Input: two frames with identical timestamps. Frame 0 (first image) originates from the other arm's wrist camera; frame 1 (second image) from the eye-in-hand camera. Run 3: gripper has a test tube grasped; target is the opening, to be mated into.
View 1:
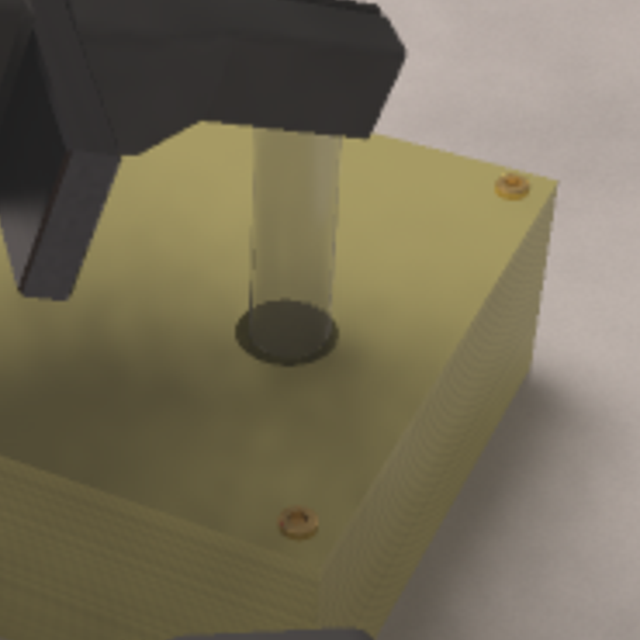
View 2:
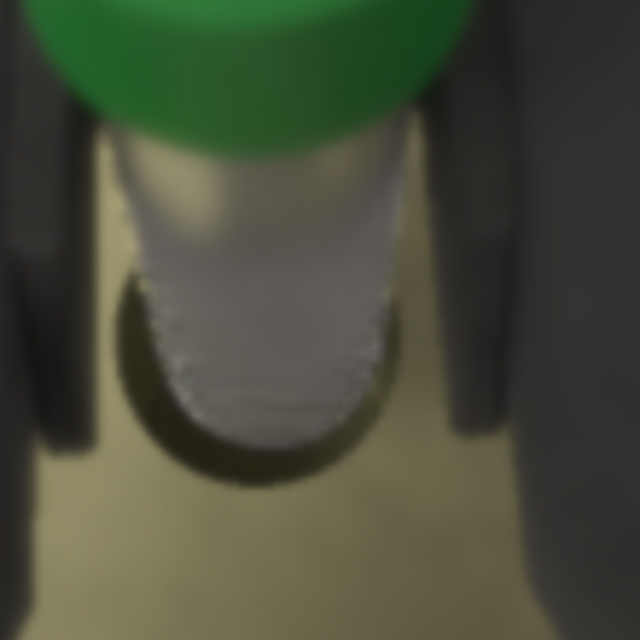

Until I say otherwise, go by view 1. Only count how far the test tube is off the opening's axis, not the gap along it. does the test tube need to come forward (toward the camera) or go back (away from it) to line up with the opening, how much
back, 0.7 mm
